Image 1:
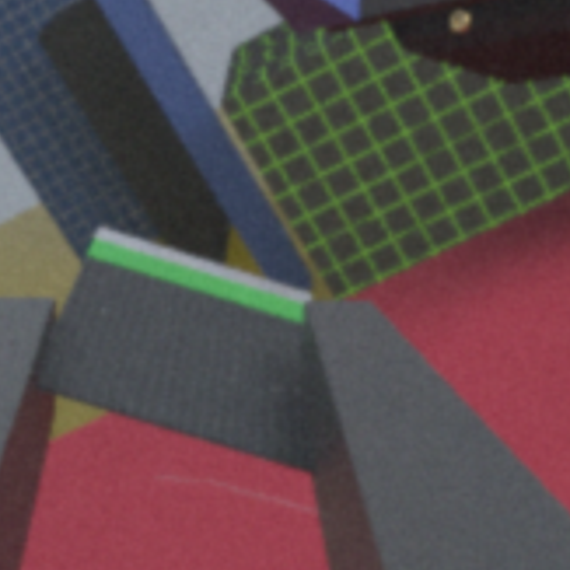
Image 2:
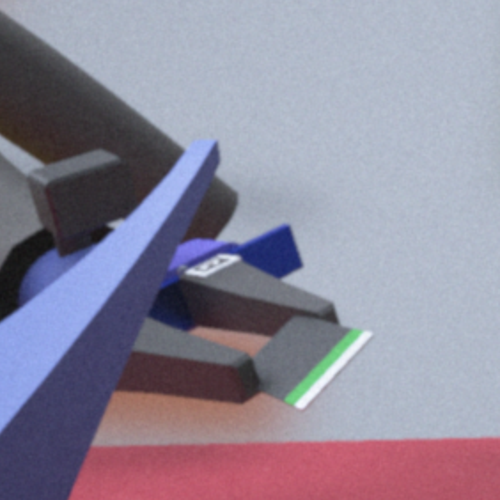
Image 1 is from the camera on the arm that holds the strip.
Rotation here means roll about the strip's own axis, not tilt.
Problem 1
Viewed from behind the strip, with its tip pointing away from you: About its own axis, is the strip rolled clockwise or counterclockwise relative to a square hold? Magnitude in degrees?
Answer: 16° clockwise

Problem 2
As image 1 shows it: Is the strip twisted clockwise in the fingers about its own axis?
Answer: yes
